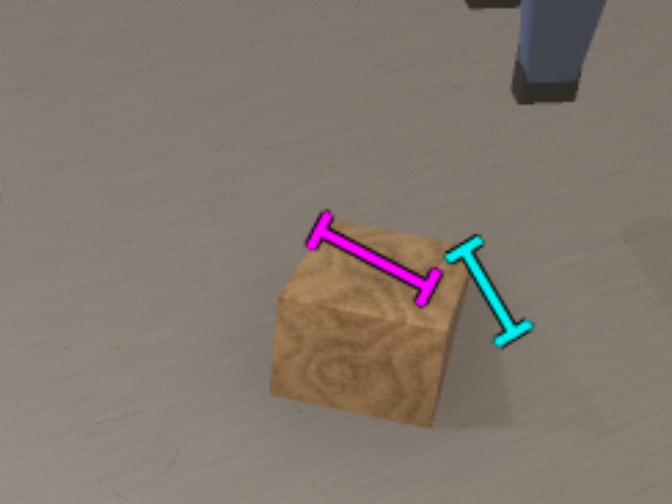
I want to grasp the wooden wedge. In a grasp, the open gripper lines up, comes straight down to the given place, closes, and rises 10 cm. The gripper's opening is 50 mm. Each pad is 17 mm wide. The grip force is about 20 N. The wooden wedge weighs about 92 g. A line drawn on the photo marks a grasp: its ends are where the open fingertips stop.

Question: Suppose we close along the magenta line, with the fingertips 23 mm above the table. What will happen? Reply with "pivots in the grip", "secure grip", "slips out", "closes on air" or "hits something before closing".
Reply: hits something before closing
